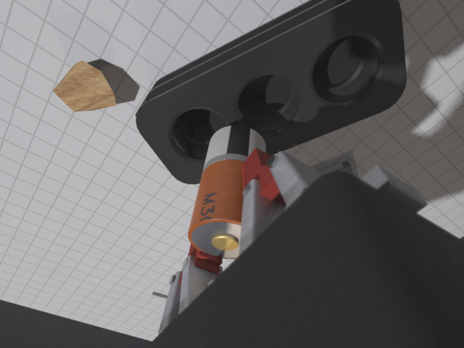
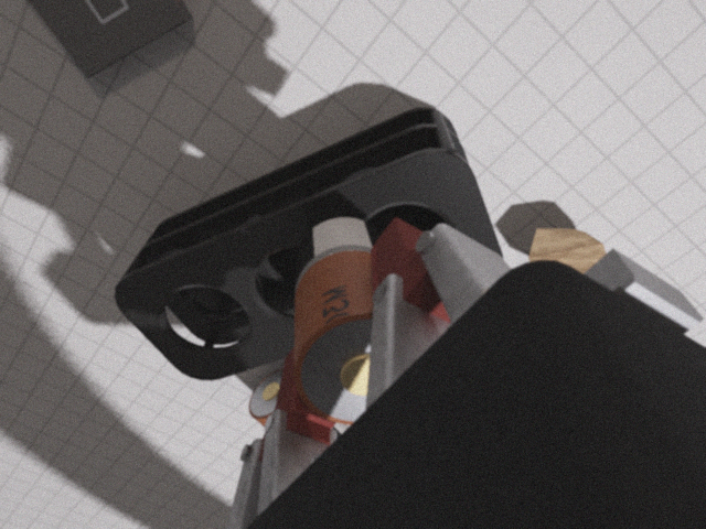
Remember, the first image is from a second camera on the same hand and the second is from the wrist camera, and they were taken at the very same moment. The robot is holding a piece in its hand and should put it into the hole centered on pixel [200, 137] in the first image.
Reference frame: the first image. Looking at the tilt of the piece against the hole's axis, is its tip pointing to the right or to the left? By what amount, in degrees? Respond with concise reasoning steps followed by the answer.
Tip at (237, 148)
50 mm back along its center line: (228, 220)
If it were straight, that would be at (242, 208)
The difference has a component of 12.6 px to the left
At about 2.24 px/mm, that's 12.6 / 2.24 = 5.6 mm
Its rear end leans asin(5.6 / 50) = 6° that way, so its tip points to the right
Answer: 6° right
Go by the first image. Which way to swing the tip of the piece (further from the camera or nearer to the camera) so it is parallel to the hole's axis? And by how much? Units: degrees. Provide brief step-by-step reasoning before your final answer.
If it were straight, the piece would be seen about 32° from end-on
It's seen about 41° from end-on
Its rear end leans 41 - 32 = 9° further from the camera, so its tip points nearer to the camera
Answer: 9° further
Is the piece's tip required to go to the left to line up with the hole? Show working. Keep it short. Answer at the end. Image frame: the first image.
Tip at (237, 148), hole at (200, 137)
Gap along the axis ≈ 10.9 mm
Pushed straight in, it lands at (236, 138)
Its miss has a component of 36.3 px to the right
Scale that way ≈ 1.64 px/mm
Offset = 36.3 / 1.64 = 22.1 mm
Answer: yes
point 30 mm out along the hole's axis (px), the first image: (196, 165)
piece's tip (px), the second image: (343, 261)
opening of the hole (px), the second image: (405, 248)
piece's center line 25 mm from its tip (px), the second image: (350, 297)
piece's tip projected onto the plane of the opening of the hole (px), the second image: (344, 244)
